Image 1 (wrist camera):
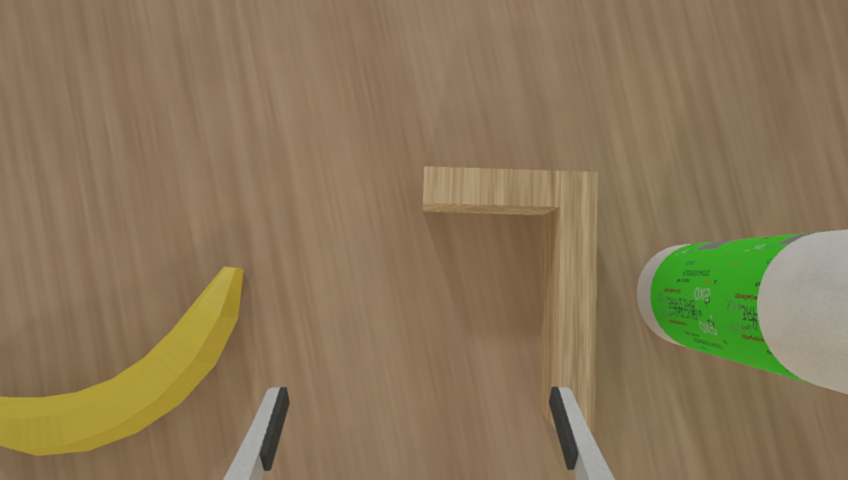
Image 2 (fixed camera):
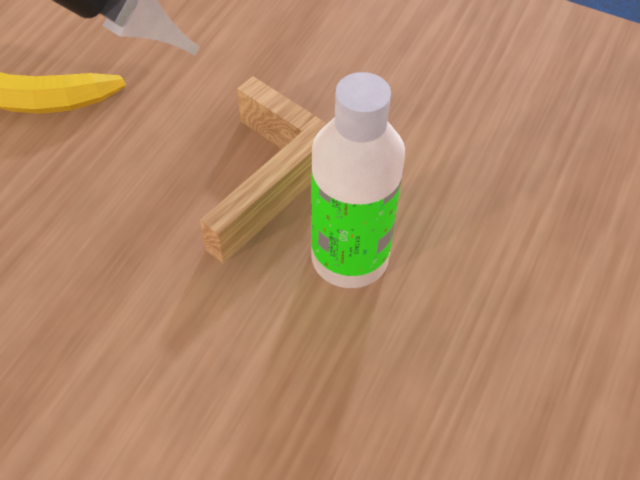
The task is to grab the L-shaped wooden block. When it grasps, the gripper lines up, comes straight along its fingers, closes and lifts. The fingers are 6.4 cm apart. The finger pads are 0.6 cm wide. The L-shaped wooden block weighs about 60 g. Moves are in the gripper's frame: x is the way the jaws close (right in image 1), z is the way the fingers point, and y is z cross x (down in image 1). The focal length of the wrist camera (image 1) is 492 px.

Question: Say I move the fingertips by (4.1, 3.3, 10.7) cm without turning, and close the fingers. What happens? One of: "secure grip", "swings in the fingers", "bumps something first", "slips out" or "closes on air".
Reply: bumps something first
